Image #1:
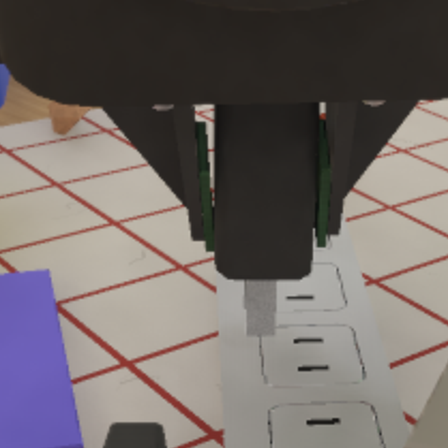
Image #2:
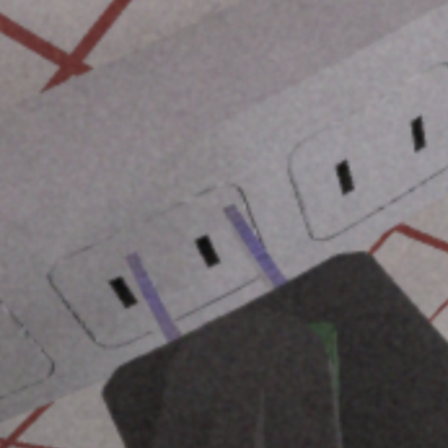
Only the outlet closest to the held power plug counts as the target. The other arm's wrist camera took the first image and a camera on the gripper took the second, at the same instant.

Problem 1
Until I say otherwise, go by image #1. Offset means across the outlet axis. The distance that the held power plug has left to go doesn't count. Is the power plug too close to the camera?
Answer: No.
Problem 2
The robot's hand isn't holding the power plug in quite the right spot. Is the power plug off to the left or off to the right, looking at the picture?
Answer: It's off to the left.
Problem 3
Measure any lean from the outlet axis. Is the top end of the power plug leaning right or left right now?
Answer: Right
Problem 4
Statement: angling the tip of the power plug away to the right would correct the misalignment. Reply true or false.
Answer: true
